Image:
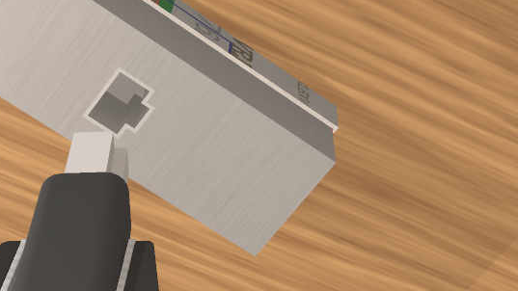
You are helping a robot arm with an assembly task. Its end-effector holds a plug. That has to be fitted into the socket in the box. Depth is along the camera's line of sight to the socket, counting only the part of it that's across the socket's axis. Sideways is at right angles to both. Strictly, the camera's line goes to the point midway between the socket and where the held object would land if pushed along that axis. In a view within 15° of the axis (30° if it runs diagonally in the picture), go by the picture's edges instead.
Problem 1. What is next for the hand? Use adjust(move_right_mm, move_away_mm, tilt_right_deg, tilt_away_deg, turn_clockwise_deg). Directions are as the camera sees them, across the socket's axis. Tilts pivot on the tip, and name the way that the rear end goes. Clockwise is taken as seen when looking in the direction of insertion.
adjust(0.5, 6.4, -4, -1, 37)
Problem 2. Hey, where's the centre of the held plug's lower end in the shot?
(96, 160)
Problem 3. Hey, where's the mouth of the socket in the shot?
(118, 103)
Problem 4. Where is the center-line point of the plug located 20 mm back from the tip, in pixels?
(83, 225)
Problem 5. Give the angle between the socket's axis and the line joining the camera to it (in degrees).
26
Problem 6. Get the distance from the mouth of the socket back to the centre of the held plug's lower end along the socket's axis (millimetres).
36.7
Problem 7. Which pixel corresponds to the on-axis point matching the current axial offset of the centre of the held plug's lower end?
(88, 191)
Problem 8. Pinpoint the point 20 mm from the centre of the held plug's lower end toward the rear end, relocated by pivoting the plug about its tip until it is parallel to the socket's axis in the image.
(75, 221)
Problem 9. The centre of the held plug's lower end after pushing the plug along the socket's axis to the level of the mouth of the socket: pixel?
(125, 76)
